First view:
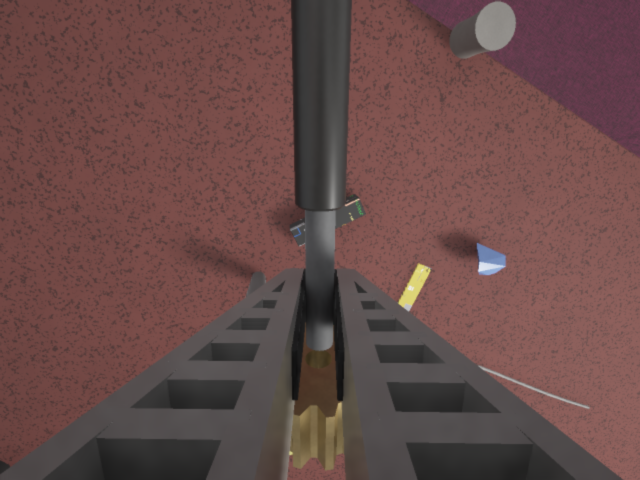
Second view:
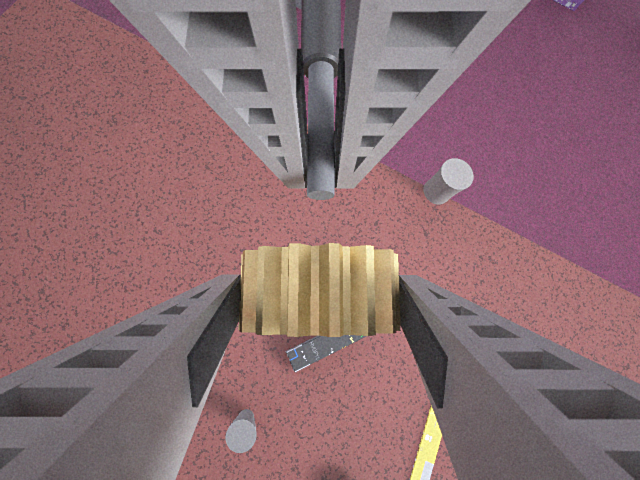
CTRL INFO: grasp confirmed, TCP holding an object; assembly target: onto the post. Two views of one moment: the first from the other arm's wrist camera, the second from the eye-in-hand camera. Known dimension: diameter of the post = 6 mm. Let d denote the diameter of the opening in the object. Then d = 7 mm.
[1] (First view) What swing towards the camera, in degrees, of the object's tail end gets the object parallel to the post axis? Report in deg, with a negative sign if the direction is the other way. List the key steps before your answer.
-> Leading end at (318, 358)
10 mm back along its center line: (318, 387)
If it were straight, that would be at (318, 388)
The difference has a component of 1.3 px farther from the camera
At about 2.72 px/mm, that's 1.3 / 2.72 = 0.5 mm
Its tail end leans asin(0.5 / 10) = 3° that way, so its leading end points closer to the camera
Answer: 3
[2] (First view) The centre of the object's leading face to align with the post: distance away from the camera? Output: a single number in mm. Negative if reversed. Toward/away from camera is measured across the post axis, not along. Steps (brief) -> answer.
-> The first view: leading end at (318, 358), post at (319, 342)
The second view: leading end at (319, 255), post at (320, 195)
Let g be the gap along the axis, d the offset away from the first view's camera, and s the offset to the right in the first view
s ≈ -0.2 mm
In the first view it looks 4.1 mm out along the axis: 0.81 g - 0.59 d = 4.1
In the second view it looks 14.3 mm out along the axis: 0.94 g + 0.34 d = 14.3
Solving: g = 11.8 mm, d = 9.3 mm
Answer: -9.3
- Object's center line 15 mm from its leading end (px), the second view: (319, 320)
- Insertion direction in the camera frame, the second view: [0.00, -0.98, 0.22]
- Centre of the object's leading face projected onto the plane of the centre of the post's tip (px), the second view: (319, 208)
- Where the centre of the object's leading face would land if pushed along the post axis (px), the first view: (318, 319)
